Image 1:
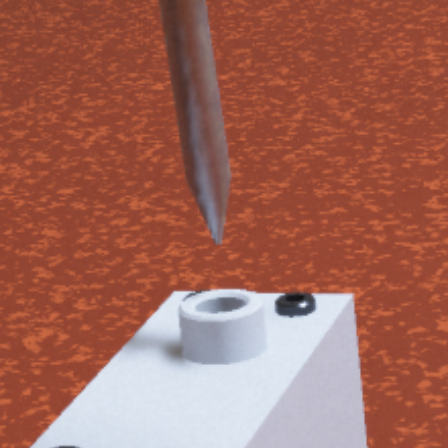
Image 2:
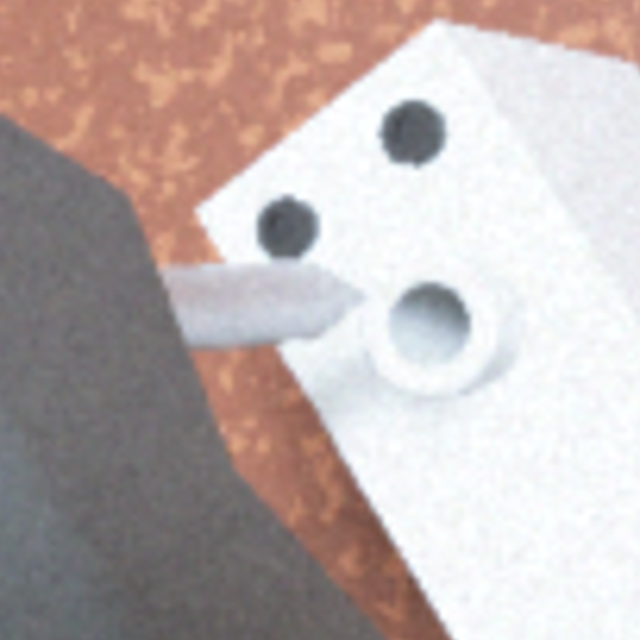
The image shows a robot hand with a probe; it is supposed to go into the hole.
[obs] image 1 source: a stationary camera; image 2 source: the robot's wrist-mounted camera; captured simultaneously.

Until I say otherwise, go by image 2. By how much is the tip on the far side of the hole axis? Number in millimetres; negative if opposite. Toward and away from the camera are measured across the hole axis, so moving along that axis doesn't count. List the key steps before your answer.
Image 2: tip at (361, 296), hole at (425, 325)
Image 1: tip at (218, 243), hole at (220, 302)
Let g be the gap along the axis, d the offset away from image 2's camera, and s the offset downward in image 2
s ≈ -2.1 mm
In image 2 it looks 4.0 mm out along the axis: 0.39 g + 0.92 d + 0.02 s = 4.0
In image 1 it looks 6.6 mm out along the axis: 0.94 g + 0.26 d - 0.21 s = 6.6
Solving: g = 6.0 mm, d = 1.8 mm
Final answer: 1.8

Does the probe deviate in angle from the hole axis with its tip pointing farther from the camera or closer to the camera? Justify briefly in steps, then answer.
If it were straight, the probe would be seen about 24° from end-on
It's seen about 26° from end-on
Its rear end leans 26 - 24 = 2° farther from the camera, so its tip points closer to the camera
Final answer: closer

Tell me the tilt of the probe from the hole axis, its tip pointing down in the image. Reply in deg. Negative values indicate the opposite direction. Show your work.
Tip at (361, 296)
20 mm back along its center line: (206, 308)
If it were straight, that would be at (216, 298)
The difference has a component of 9.4 px down in the image
At about 17.04 px/mm, that's 9.4 / 17.04 = 0.6 mm
Its rear end leans asin(0.6 / 20) = 2° that way, so its tip points up in the image
Final answer: -2
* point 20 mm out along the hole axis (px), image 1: (202, 131)
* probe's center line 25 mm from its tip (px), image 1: (186, 29)
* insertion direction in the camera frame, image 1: [0.11, 0.97, 0.20]
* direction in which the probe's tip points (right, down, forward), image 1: [0.15, 0.97, 0.19]
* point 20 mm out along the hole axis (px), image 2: (291, 331)
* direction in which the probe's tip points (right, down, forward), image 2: [0.65, -0.09, 0.76]
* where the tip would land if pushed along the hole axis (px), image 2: (399, 295)
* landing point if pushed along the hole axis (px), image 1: (223, 294)

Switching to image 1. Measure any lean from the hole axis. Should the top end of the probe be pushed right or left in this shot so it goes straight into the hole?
Right.
